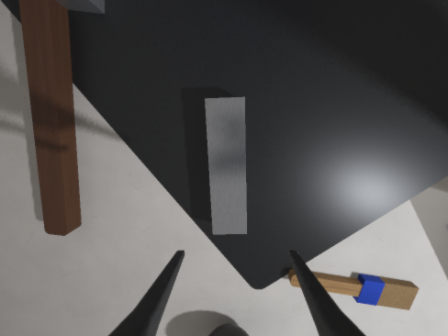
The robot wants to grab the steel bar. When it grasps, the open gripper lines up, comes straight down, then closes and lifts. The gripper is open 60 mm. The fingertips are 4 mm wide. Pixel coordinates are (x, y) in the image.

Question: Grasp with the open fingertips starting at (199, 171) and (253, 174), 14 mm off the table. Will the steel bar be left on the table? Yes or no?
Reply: No
